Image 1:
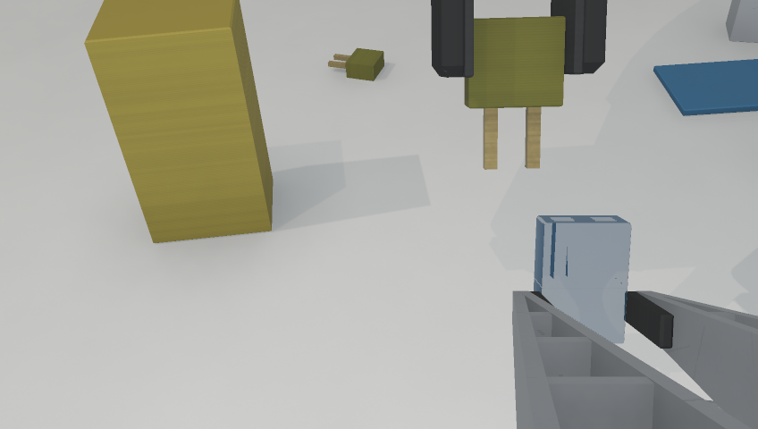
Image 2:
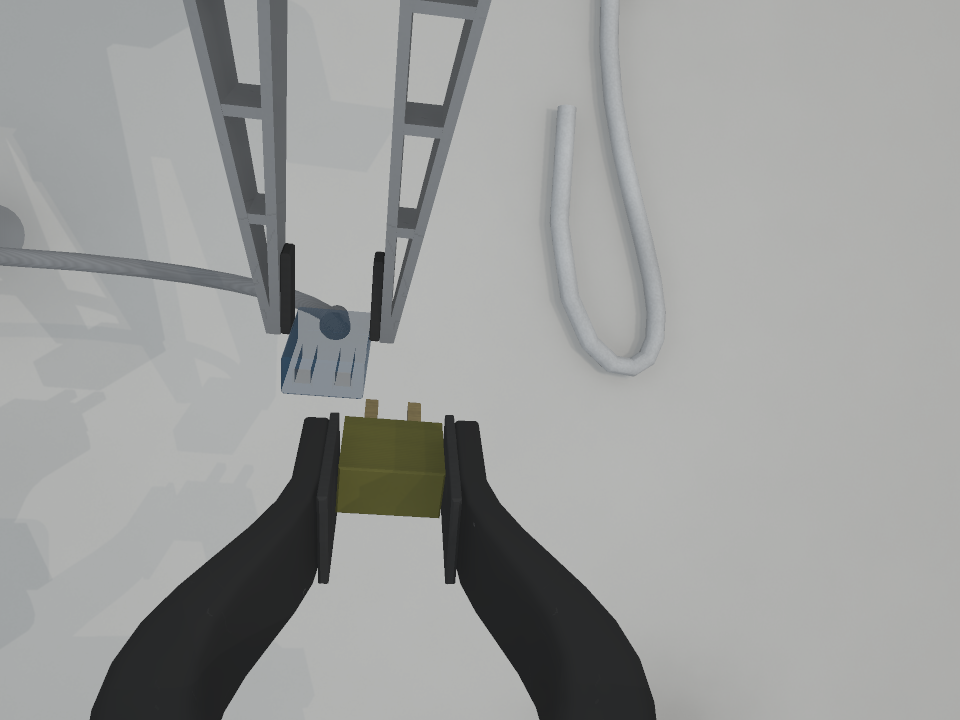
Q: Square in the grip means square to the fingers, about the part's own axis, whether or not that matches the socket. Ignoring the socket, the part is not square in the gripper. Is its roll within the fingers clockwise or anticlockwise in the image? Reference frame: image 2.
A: Clockwise
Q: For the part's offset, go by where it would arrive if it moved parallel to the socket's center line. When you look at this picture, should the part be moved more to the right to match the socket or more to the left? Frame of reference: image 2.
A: left
